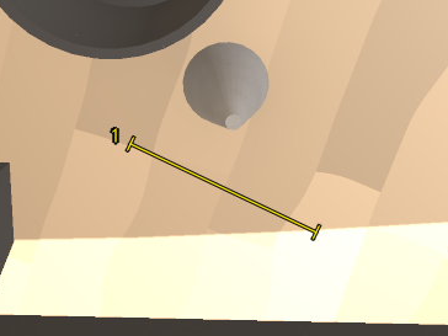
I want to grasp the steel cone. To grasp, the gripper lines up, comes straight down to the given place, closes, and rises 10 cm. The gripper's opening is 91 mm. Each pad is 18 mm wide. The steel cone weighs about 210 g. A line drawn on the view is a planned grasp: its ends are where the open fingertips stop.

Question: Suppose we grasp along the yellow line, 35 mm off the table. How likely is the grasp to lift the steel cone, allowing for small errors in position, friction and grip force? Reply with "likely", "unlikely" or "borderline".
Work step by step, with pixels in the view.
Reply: Open fingertips: (130, 143) and (316, 232)
Way in: clear.
Between the pads: nothing. They close 16 mm to the side of it.
Answer: unlikely
